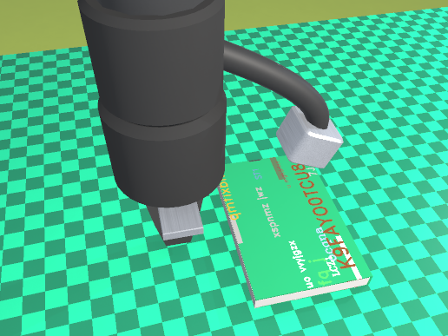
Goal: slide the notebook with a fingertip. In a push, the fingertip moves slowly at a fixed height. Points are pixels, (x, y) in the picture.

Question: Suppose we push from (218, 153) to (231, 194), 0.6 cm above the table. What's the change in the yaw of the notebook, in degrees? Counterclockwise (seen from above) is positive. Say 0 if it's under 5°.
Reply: 10
